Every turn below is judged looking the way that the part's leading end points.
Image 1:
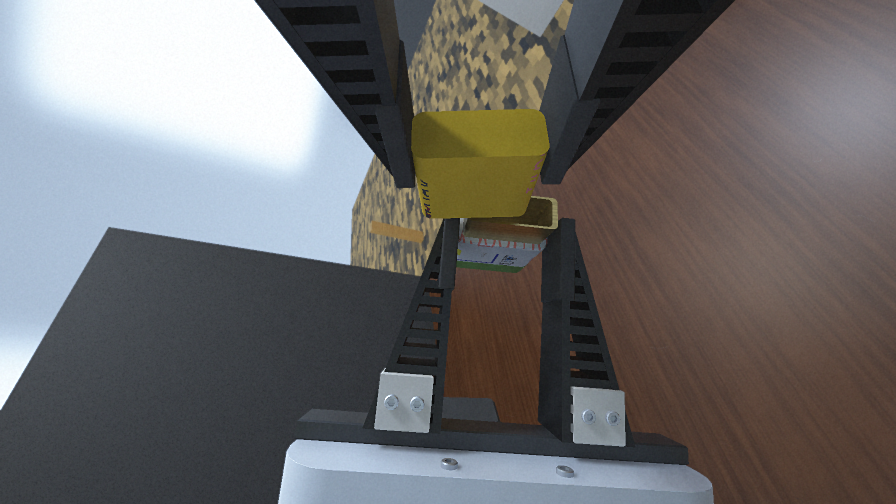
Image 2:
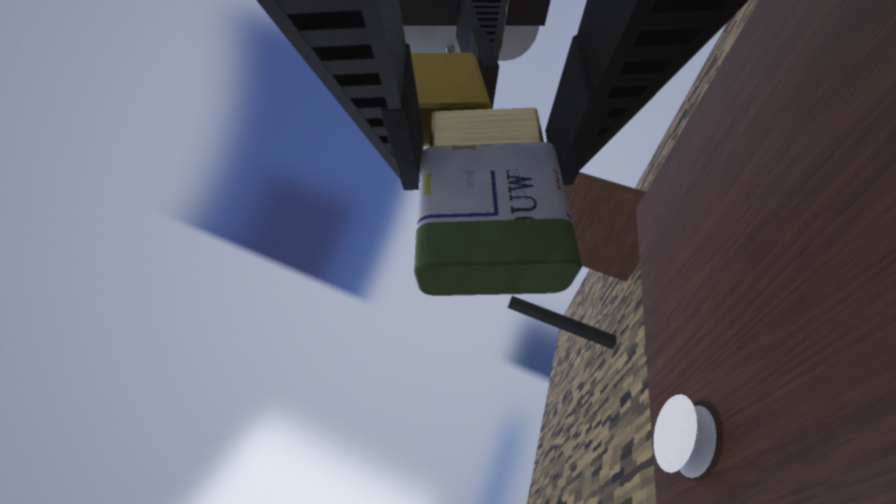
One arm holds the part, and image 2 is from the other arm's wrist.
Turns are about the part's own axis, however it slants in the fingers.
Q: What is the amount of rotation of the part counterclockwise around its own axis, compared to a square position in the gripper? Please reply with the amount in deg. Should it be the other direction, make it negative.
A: 0
